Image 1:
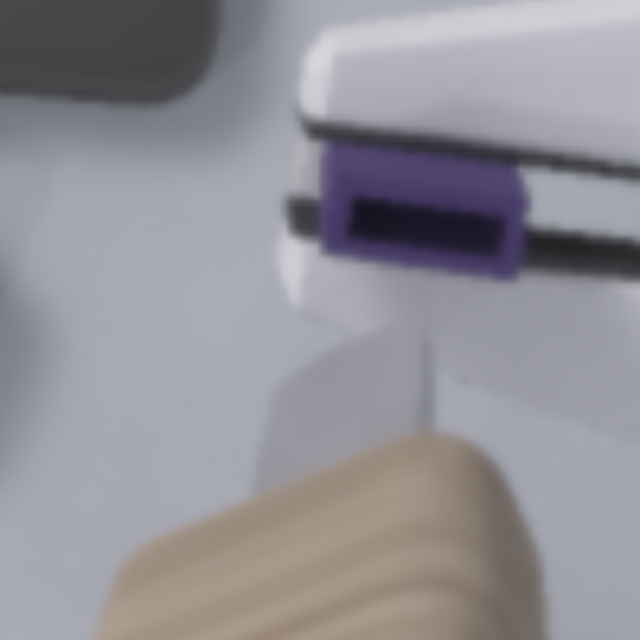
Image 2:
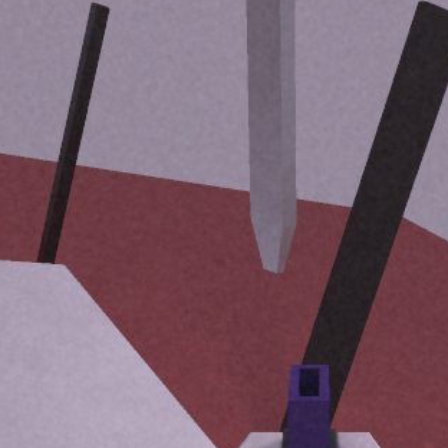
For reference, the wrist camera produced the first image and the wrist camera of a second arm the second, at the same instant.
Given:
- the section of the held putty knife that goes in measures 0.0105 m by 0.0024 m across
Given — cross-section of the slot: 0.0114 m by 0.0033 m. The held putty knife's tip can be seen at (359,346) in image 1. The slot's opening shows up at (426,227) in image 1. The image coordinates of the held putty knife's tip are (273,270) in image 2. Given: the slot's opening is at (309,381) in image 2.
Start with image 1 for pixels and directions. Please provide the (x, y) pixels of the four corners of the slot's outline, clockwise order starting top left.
(351,194), (507,216), (501,260), (344,239)
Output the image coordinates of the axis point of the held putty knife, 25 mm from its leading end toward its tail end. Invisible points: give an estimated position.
(346,435)
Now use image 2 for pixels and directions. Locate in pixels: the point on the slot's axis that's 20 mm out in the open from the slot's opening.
(308,258)
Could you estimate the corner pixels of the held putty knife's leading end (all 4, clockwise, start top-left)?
(263,268), (270,267), (283,272), (276,273)
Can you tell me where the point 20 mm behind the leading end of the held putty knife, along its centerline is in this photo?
(271,141)
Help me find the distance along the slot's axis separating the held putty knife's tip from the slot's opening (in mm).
16.9
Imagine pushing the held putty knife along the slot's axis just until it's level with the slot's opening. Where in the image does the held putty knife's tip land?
(274,371)
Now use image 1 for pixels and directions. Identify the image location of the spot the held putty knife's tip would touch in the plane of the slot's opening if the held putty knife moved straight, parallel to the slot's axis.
(354,294)
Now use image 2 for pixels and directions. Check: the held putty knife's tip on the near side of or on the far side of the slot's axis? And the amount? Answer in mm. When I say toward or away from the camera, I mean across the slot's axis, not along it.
4.6 mm to the far side
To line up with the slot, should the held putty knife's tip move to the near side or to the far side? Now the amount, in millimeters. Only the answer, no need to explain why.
4.6 mm to the near side
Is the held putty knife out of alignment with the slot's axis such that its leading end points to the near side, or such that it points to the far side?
Near side
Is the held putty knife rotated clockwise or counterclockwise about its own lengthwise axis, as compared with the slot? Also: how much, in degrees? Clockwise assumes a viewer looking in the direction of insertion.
32° counterclockwise
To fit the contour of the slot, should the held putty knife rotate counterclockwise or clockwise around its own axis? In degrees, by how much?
32° clockwise
